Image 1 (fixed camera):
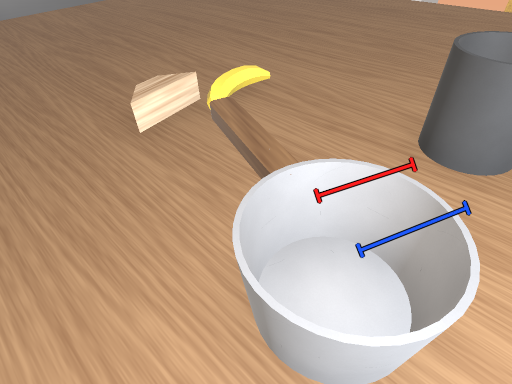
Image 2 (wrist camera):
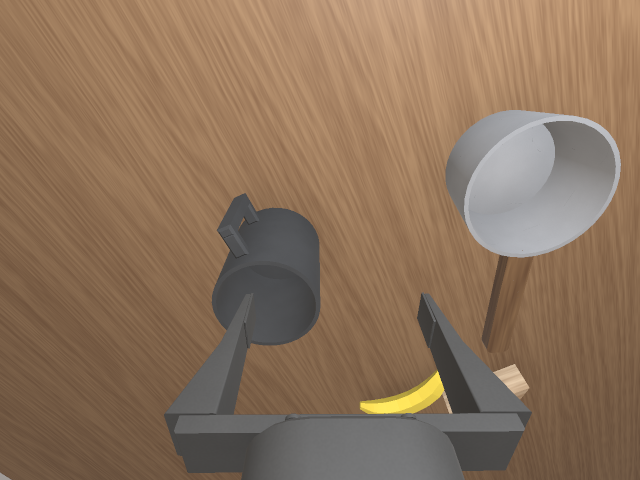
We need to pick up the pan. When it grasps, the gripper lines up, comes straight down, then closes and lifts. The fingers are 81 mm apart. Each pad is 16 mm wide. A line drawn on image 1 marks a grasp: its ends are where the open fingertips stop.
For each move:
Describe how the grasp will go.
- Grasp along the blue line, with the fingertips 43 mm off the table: It's held firmly, and lifts cleanly.
